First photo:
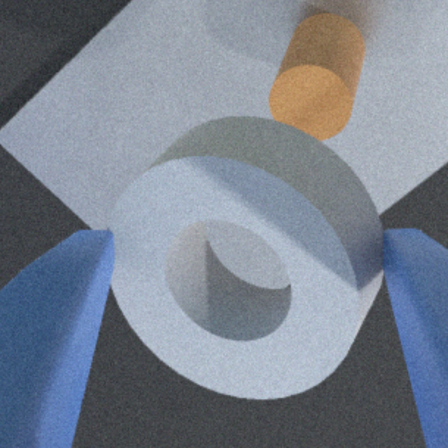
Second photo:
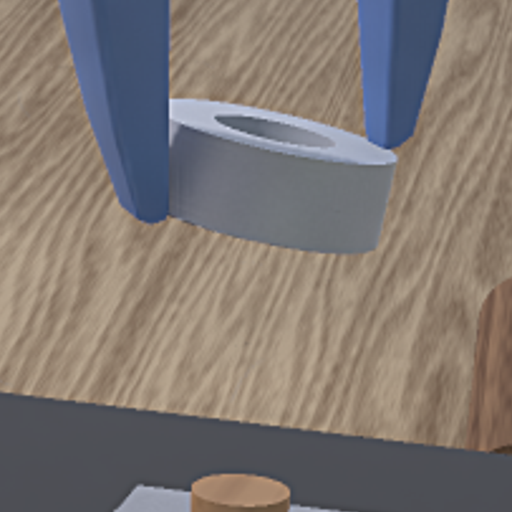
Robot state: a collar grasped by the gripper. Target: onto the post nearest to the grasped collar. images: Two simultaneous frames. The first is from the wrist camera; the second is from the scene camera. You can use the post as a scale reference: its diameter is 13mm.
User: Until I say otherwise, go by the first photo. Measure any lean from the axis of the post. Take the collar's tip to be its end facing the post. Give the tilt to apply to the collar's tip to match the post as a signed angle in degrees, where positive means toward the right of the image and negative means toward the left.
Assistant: -11°
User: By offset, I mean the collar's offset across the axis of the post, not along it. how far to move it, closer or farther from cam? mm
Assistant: closer, 1 mm
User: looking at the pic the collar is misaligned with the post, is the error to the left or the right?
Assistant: to the left
